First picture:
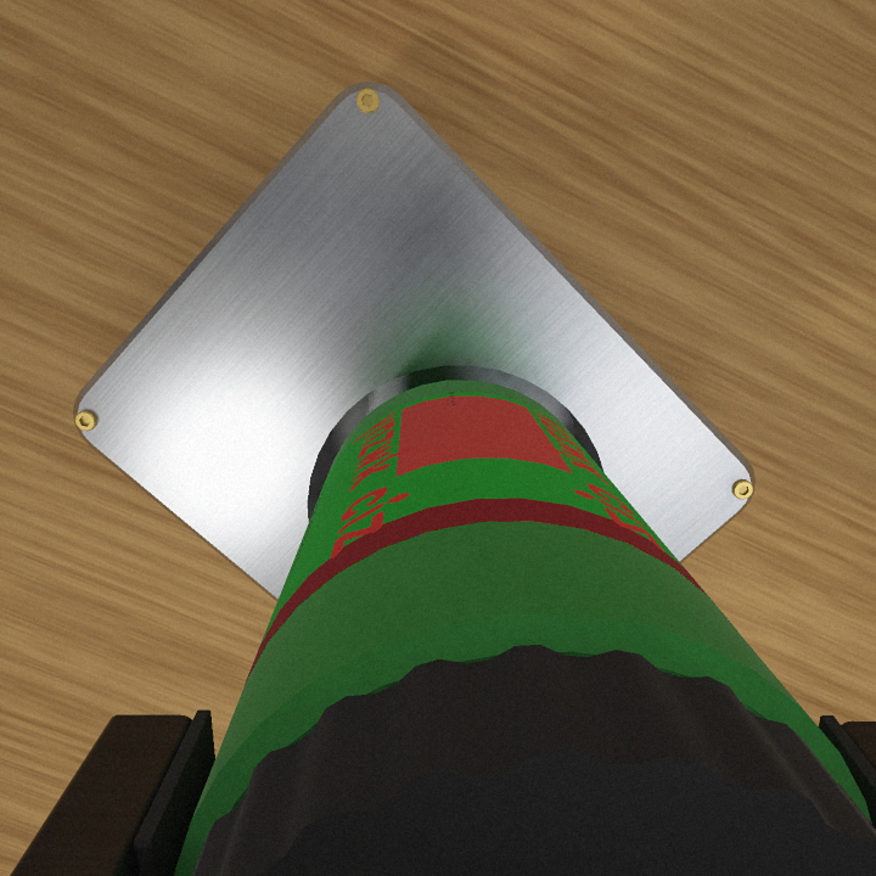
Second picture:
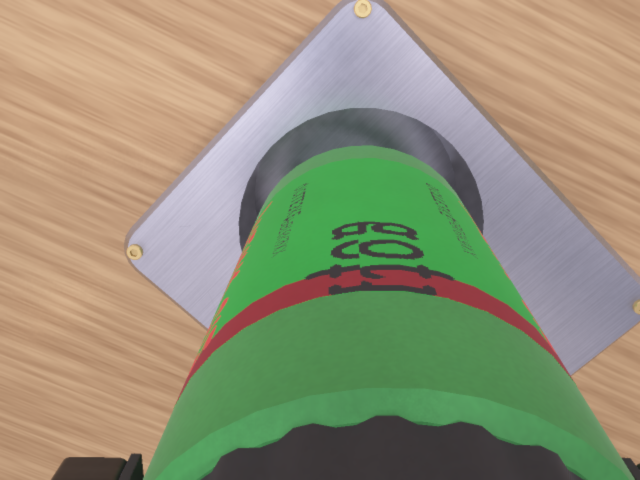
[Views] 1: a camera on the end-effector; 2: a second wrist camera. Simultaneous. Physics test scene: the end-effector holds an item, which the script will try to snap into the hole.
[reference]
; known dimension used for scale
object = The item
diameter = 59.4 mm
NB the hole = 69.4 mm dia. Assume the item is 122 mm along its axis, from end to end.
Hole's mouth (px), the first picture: [457, 513]
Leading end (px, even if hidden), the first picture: [459, 511]
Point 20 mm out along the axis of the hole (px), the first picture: [460, 550]
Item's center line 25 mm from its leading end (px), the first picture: [466, 555]
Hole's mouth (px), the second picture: [360, 232]
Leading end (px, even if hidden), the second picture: [361, 251]
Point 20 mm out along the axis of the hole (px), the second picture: [364, 255]
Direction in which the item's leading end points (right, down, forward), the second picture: [0.04, -0.35, 0.94]
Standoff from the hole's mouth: 6.9 mm
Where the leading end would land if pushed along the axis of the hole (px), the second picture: [360, 243]
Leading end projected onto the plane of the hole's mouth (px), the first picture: [458, 499]

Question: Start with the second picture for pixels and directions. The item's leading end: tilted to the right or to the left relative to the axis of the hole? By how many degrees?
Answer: 2° right

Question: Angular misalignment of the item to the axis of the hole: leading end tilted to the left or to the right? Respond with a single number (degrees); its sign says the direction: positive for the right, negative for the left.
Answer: 2

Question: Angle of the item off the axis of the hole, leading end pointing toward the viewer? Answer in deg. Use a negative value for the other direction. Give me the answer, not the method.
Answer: 2

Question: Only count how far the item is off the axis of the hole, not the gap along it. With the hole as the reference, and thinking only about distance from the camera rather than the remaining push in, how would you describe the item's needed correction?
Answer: Closer to the camera

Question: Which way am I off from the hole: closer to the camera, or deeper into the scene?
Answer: Deeper into the scene.

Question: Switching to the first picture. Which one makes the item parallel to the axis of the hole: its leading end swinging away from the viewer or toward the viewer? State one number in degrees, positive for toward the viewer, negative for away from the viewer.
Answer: 2

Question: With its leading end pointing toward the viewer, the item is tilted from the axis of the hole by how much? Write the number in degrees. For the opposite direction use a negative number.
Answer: -2

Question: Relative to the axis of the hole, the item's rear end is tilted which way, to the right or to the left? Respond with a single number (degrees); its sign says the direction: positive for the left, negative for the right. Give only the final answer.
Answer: -2

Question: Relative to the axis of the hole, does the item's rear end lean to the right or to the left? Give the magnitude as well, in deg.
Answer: 2° right
